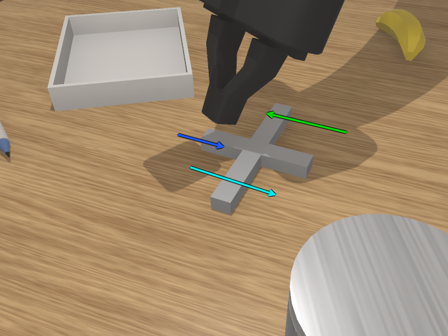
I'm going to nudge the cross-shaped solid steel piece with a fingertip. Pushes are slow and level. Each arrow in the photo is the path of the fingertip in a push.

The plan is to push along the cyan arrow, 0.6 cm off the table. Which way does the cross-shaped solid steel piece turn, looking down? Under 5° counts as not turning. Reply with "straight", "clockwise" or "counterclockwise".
counterclockwise
